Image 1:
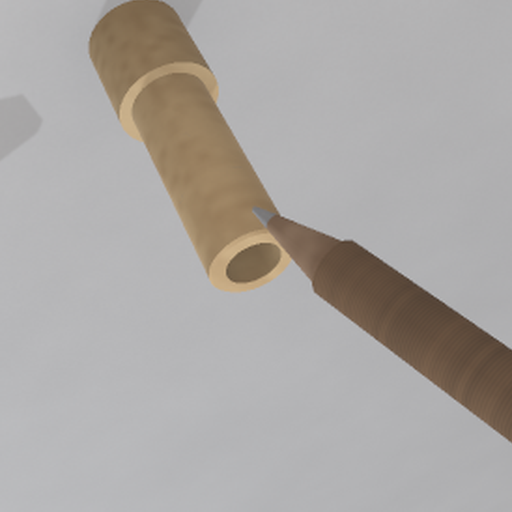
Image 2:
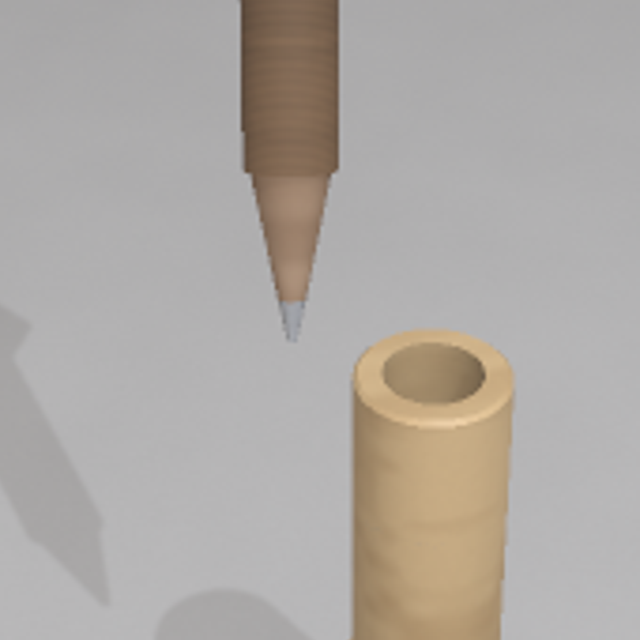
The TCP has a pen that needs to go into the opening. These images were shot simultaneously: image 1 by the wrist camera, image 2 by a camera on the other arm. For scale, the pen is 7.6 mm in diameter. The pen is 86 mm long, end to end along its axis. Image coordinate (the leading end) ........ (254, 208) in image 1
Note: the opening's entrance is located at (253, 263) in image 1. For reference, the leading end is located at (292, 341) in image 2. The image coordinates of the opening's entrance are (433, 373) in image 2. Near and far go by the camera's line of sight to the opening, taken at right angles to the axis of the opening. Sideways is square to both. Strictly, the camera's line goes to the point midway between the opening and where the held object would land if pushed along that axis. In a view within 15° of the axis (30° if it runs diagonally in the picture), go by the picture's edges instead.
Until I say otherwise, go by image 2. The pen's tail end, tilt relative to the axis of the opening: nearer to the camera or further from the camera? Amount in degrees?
further, 20.7 degrees
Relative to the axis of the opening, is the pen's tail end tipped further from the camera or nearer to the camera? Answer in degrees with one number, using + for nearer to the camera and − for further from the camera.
-20.7
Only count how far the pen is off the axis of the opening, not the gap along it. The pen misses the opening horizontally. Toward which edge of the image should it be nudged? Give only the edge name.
right
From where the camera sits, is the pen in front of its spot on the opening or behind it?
behind
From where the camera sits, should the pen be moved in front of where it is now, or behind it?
in front
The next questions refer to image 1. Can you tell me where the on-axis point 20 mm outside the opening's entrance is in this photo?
(319, 387)
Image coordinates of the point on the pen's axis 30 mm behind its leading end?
(447, 348)
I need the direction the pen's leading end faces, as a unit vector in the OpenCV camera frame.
[-0.60, -0.44, 0.67]
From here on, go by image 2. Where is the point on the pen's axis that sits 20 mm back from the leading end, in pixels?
(289, 92)
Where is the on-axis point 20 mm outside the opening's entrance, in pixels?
(439, 152)
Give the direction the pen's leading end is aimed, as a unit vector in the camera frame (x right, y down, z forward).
[0.01, 0.98, 0.20]
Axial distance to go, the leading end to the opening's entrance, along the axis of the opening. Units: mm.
0.3 mm
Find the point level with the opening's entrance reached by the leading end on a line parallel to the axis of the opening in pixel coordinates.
(292, 344)
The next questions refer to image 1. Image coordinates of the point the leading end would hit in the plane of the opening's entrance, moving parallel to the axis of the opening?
(253, 207)
